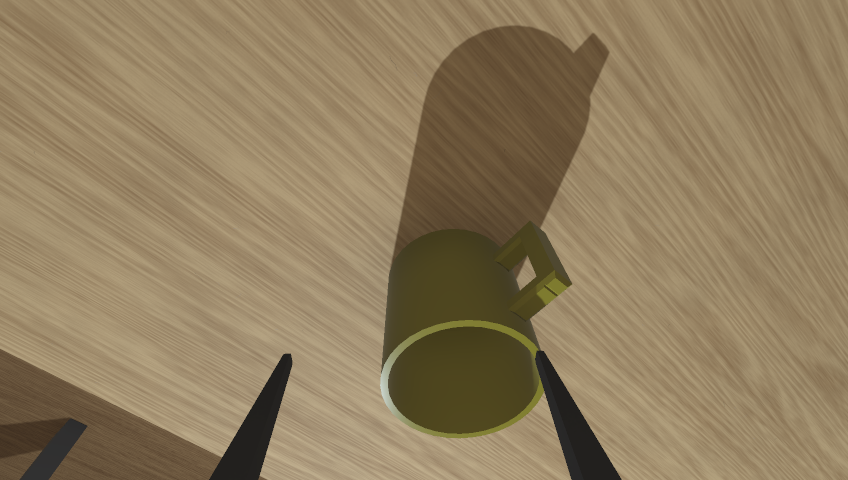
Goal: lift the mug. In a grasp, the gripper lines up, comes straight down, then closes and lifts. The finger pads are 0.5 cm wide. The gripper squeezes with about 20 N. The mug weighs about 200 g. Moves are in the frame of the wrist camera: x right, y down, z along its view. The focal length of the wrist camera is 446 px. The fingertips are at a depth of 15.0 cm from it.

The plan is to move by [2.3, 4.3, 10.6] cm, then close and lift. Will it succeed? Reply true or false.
false

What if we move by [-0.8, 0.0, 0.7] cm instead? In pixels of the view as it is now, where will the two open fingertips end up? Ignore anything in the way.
[275, 352] and [508, 349]

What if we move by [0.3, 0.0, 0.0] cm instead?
[301, 357] and [545, 354]

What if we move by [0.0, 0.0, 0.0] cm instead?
[291, 358] and [535, 355]

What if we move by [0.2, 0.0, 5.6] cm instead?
[333, 325] and [510, 323]
